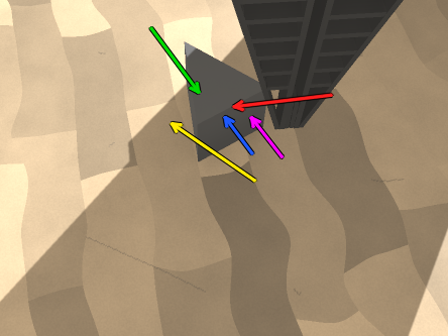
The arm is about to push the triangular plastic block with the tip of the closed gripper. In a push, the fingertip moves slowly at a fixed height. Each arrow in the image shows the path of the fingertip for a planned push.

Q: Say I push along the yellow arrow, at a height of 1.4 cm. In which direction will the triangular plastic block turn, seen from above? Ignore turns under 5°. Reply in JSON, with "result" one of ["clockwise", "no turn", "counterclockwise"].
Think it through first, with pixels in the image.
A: The push goes from (254, 180) to (172, 123).
In the image, it goes mostly left.
The center of mass is at (215, 103). Projected to the push's height, it's at (215, 108).
The push's line passes below the center of mass.
Pushing left, below the center of mass, turns it clockwise.
Answer: {"result": "clockwise"}
